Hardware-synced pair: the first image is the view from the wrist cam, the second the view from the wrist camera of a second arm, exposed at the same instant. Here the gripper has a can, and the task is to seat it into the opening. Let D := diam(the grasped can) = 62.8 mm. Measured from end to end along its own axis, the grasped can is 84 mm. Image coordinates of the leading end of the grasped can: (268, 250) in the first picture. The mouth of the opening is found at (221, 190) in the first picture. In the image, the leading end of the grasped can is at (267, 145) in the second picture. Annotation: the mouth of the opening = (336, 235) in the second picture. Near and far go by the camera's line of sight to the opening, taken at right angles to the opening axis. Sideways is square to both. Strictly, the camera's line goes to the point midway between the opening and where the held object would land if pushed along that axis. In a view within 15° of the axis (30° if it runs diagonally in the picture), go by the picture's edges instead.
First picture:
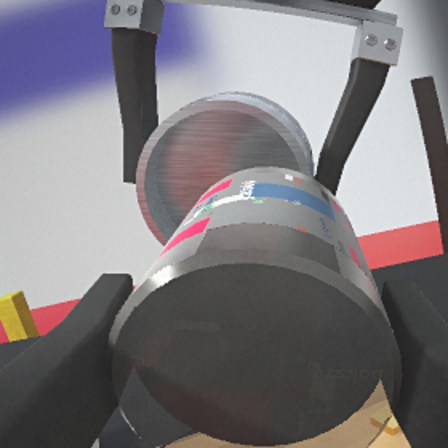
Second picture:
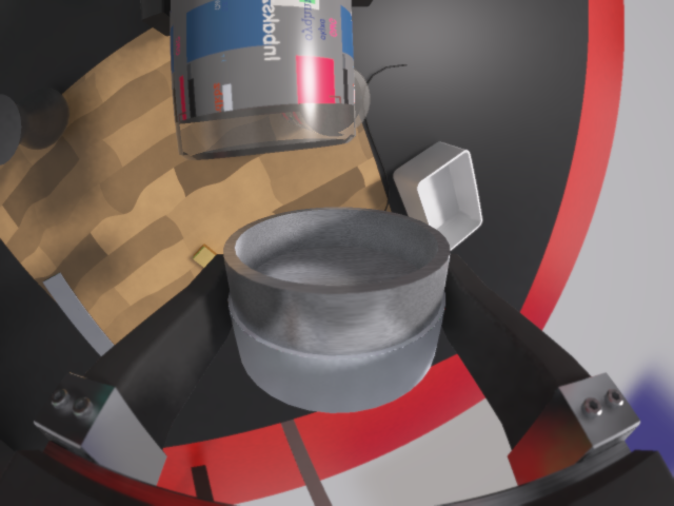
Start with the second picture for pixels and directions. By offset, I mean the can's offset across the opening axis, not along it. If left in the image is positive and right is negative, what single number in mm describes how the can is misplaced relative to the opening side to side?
+23.0 mm
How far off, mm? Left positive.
23.0 mm
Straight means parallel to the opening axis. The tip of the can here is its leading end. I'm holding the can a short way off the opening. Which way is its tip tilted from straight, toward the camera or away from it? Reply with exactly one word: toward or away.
away
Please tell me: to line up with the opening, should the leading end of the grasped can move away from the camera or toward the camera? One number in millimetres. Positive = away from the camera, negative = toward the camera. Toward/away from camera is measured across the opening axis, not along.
-13.6
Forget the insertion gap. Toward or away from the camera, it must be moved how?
Toward the camera
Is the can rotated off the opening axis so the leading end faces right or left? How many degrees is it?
2.0 degrees right
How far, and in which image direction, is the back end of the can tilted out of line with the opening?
2.0° to the left
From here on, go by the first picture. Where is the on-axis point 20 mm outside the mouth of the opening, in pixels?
(211, 203)
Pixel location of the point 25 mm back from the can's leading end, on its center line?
(265, 278)
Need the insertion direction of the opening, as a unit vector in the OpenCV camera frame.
[0.10, -0.42, 0.90]
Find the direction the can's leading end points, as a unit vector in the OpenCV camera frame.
[0.07, -0.40, 0.91]
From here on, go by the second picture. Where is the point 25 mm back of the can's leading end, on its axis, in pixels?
(262, 77)
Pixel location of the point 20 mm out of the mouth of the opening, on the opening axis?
(336, 177)
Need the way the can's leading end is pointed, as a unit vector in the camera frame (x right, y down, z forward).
[0.04, 0.90, 0.43]
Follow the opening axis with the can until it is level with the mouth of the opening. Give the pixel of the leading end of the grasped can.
(272, 226)
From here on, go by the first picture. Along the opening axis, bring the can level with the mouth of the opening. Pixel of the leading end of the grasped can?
(274, 223)
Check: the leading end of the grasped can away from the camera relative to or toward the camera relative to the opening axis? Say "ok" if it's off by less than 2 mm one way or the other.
Away
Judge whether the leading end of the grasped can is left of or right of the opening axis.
Right
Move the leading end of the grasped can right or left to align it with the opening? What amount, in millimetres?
26.4 mm left
